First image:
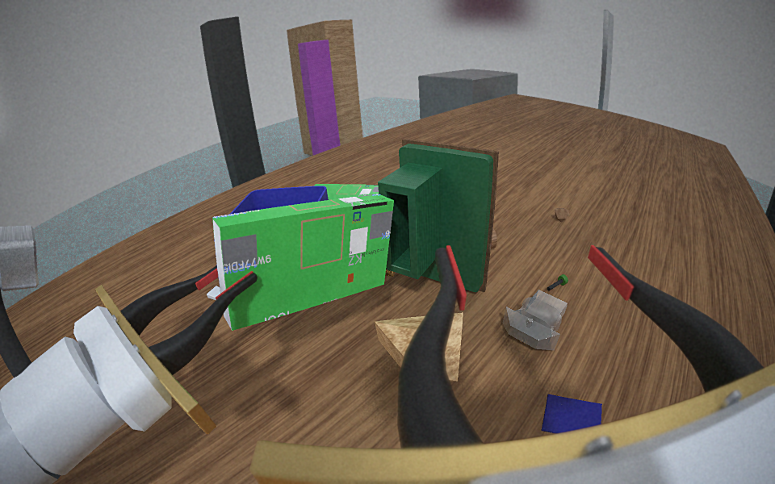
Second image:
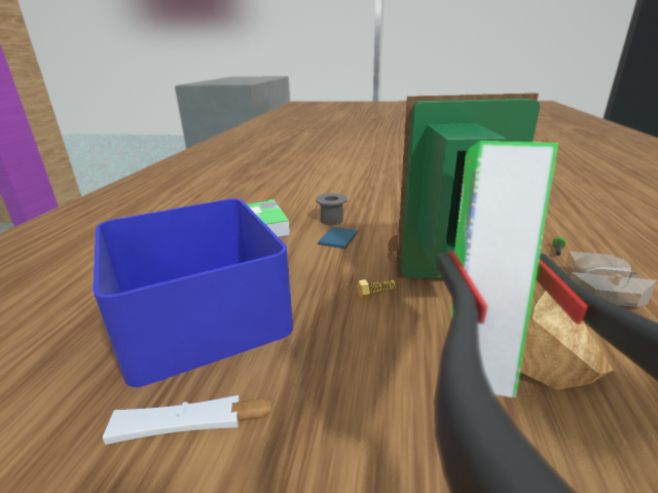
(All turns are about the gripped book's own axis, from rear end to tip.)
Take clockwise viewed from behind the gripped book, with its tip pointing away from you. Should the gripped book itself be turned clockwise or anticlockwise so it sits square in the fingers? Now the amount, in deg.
2 deg anticlockwise
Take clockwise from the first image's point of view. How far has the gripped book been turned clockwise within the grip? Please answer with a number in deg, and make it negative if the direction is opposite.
+2
